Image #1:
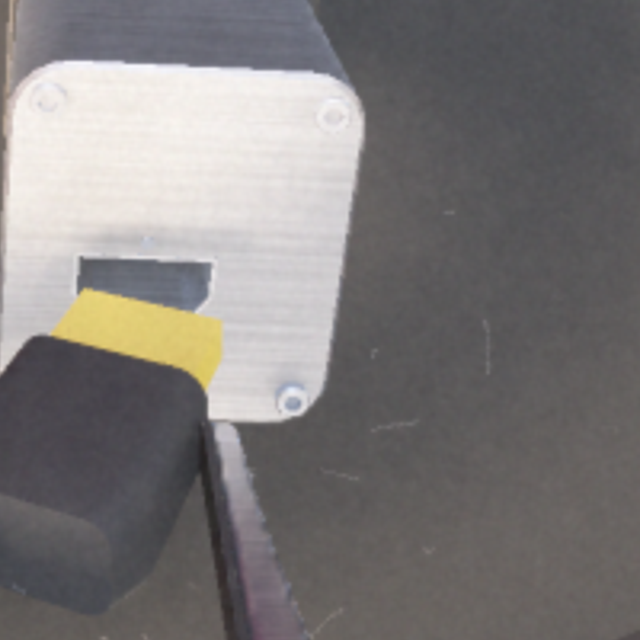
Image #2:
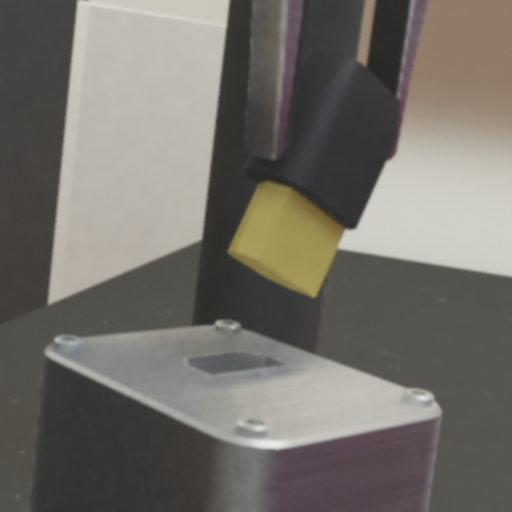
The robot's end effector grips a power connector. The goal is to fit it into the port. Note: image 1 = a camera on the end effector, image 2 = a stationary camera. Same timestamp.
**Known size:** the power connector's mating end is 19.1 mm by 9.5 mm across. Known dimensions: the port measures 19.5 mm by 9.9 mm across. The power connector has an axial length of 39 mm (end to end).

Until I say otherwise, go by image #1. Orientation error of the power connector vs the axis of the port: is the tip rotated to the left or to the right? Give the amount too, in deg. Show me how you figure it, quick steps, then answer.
Tip at [152, 335]
30 mm back along its center line: [59, 487]
If it were straight, that would be at [173, 514]
The difference has a component of 111.2 px to the left
At about 9.28 px/mm, that's 111.2 / 9.28 = 12.0 mm
Its tail end leans asin(12.0 / 30) = 24° that way, so its tip points to the right
Answer: right, 24°

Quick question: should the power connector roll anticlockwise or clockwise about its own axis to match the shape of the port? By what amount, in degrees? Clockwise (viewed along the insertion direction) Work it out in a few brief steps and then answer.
Across its tip, its midline runs from [85, 319] to [222, 351]
Matched to the port, that would run from [85, 314] to [222, 356]
So it's rolled about 5° anticlockwise
Answer: clockwise, 5°

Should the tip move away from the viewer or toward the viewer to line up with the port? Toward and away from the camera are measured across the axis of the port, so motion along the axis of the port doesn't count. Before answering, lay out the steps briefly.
Image #1: tip at [152, 335], port at [143, 288]
Image #2: tip at [267, 273], port at [232, 362]
Let g be the gap along the axis, d the offset away from image #1's camera, and s the offset to the right in image #1
s ≈ 0.5 mm
In image #1 it looks 5.9 mm out along the axis: 0.58 g + 0.82 d = 5.9
In image #2 it looks 16.3 mm out along the axis: 0.97 g + 0.15 d - 0.21 s = 16.3
Solving: g = 17.7 mm, d = -5.4 mm
Answer: away

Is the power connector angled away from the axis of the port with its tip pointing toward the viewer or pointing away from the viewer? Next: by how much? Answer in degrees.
away, 6°
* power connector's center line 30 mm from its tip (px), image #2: [335, 122]
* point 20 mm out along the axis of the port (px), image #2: [245, 254]
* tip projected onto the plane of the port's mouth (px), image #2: [255, 370]
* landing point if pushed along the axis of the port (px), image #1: [143, 256]

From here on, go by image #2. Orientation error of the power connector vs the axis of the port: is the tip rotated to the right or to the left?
left

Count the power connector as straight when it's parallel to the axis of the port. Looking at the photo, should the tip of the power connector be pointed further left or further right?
It should be pointed further right.
